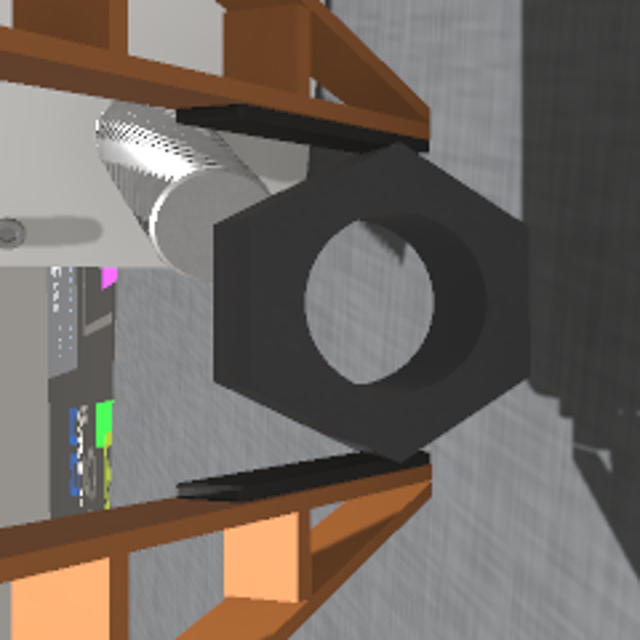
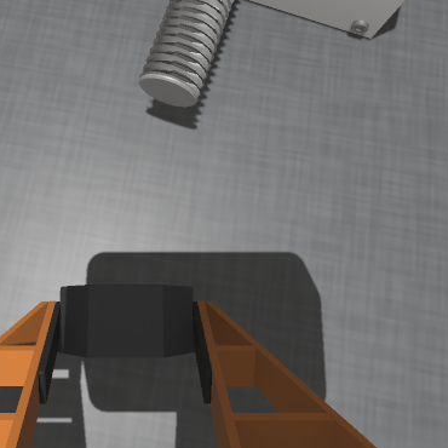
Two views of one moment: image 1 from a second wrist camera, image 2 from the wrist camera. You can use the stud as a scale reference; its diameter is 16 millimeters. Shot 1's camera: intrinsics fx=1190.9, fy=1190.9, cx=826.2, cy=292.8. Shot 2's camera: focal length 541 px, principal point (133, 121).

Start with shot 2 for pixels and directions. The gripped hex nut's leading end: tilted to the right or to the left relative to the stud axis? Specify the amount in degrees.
Left, 20.3°
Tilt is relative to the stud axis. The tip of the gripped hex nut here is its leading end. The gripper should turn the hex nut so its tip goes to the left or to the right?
So the tip goes to the right.
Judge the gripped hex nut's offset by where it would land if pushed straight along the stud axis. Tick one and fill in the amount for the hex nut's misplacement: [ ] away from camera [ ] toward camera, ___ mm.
Away from camera, 2.2 mm
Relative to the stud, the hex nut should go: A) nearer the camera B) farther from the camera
A
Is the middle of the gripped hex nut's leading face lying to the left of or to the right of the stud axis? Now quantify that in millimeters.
Right, 6.6 mm
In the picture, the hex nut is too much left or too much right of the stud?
Too much right
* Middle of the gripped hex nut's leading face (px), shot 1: (352, 302)
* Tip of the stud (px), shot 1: (218, 226)
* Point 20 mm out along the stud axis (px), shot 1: (256, 277)
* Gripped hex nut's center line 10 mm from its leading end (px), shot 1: (386, 302)
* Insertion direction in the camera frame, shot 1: [-0.60, -0.34, 0.73]
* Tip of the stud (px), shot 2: (167, 92)
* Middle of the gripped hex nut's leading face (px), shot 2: (126, 286)
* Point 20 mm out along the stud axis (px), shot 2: (139, 167)
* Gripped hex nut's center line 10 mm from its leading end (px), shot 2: (126, 334)
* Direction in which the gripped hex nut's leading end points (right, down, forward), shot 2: [0.00, -0.95, 0.32]
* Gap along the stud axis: 46.1 mm
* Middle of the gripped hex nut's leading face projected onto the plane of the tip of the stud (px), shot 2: (191, 105)
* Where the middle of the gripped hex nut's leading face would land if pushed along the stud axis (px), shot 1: (243, 179)
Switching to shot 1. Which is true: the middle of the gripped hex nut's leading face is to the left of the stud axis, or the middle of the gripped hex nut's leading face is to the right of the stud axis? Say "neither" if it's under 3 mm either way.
Right
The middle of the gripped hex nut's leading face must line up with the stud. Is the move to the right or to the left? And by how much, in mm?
Left, 4.1 mm
